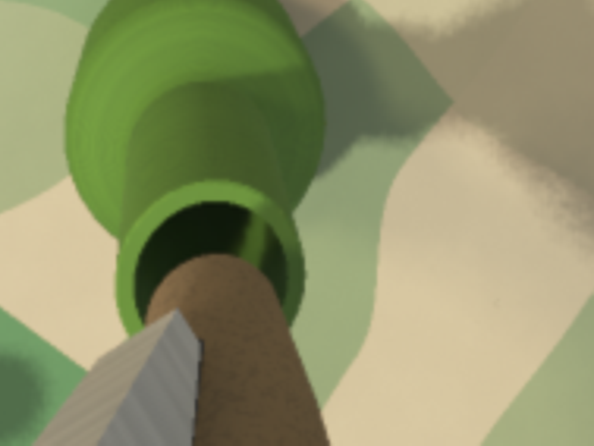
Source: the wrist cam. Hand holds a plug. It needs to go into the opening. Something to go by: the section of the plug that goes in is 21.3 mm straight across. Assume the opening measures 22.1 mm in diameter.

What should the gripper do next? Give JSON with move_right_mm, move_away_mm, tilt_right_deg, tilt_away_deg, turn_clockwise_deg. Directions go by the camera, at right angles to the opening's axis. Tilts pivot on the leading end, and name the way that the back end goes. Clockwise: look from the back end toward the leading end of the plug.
{"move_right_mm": 0.2, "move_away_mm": -0.1, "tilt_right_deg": 0, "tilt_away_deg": 0, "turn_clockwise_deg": 0}
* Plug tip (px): [213, 324]
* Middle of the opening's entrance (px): [211, 280]
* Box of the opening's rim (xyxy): [133, 200, 288, 361]
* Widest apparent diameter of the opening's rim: 164 px
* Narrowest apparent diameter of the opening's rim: 151 px
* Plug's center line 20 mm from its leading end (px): [223, 426]
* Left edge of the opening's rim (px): [133, 293]
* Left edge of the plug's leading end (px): [145, 336]

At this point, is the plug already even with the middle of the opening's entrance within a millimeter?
No
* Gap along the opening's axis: 10.7 mm
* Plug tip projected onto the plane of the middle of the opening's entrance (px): [209, 281]
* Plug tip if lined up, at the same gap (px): [215, 323]
